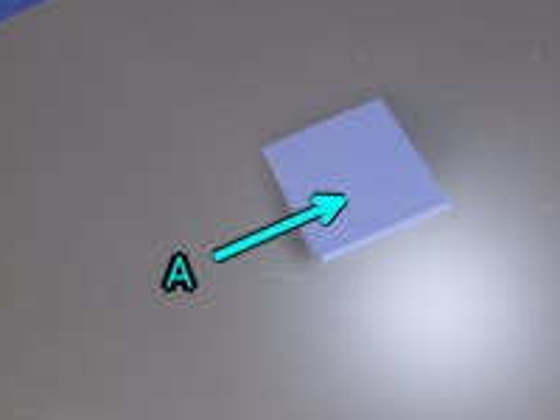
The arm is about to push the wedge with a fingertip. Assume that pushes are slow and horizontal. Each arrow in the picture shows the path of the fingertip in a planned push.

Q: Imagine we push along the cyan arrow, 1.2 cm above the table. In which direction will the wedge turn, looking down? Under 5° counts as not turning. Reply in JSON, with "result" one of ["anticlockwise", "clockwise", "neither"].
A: {"result": "neither"}
